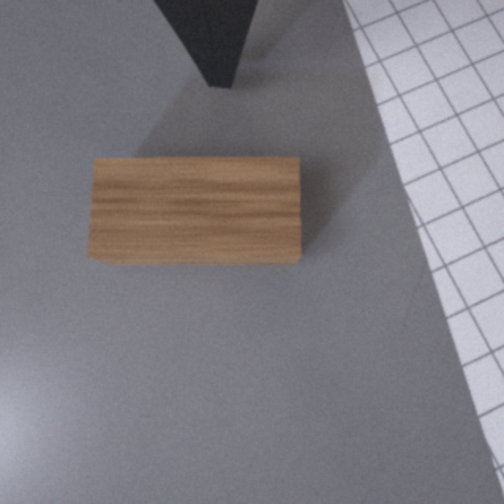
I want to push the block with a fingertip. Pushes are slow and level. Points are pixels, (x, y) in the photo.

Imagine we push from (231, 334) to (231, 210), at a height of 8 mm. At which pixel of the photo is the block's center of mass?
(200, 213)

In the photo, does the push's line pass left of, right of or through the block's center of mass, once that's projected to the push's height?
Right of it

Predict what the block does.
It slides, and turns counterclockwise by about 25° (seen from above).
